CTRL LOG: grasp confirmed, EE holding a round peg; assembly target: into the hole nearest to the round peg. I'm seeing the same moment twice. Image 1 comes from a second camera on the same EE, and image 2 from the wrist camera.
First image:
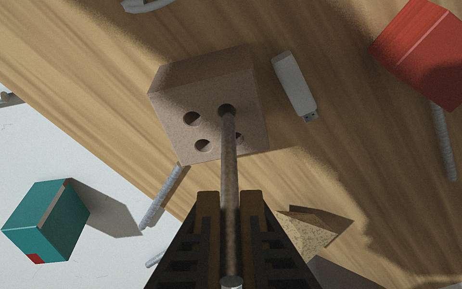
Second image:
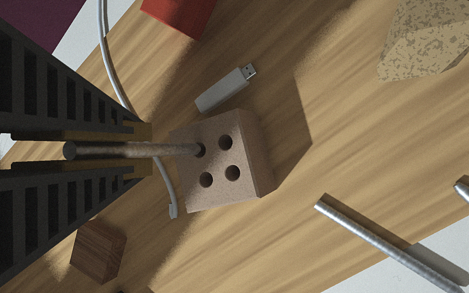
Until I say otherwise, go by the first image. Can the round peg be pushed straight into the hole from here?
Yes. It's lined up and straight, so slide it straight in.
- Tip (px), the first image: (228, 115)
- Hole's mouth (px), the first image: (226, 112)
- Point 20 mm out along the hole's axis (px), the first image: (225, 139)
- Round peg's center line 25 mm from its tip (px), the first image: (228, 151)
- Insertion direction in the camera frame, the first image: [0.00, -0.61, 0.79]
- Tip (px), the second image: (198, 149)
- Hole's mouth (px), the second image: (198, 150)
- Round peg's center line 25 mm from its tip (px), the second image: (169, 149)
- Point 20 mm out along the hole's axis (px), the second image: (176, 151)
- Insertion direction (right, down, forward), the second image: [0.40, -0.02, 0.92]
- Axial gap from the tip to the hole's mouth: 0.0015 m
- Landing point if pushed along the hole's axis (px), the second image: (199, 149)
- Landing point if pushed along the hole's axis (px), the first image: (228, 113)
